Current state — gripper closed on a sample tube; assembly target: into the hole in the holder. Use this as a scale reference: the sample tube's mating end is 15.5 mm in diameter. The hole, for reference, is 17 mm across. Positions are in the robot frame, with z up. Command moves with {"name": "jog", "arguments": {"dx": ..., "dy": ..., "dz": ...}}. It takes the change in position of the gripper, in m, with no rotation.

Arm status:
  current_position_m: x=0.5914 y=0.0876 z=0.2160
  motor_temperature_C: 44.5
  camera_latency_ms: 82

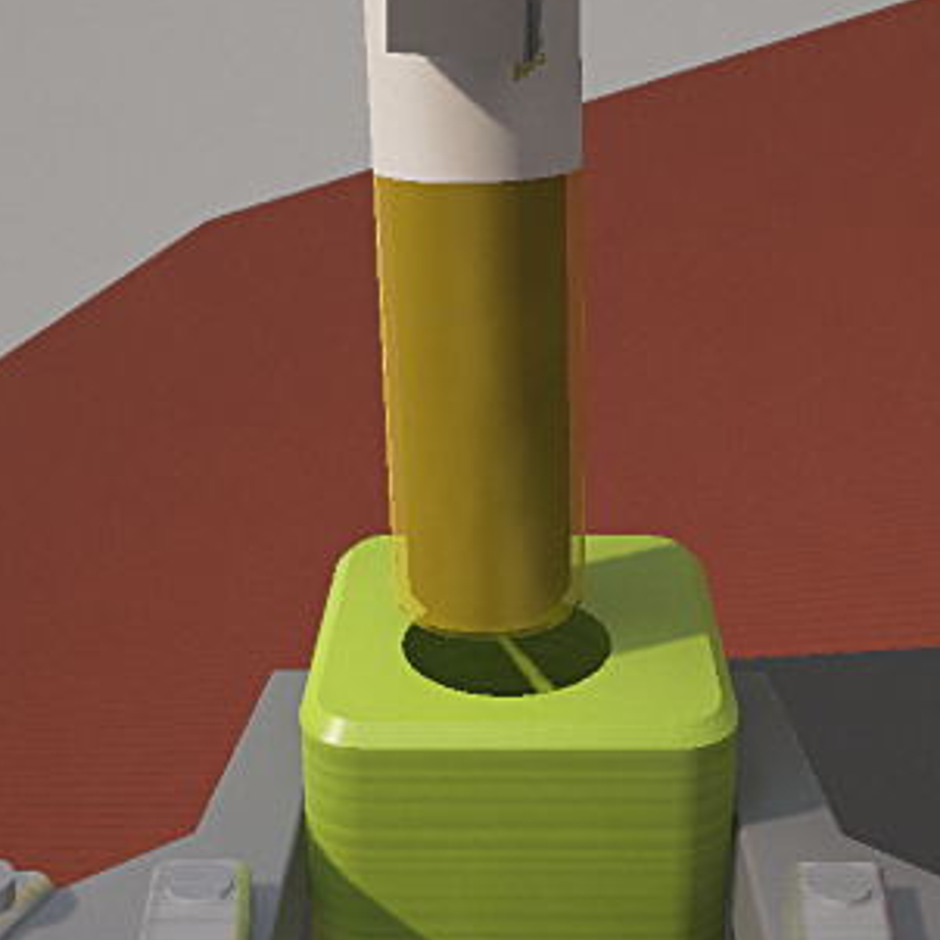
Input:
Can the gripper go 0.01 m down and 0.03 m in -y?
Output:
{"name": "jog", "arguments": {"dx": 0.0000, "dy": -0.0300, "dz": -0.0100}}
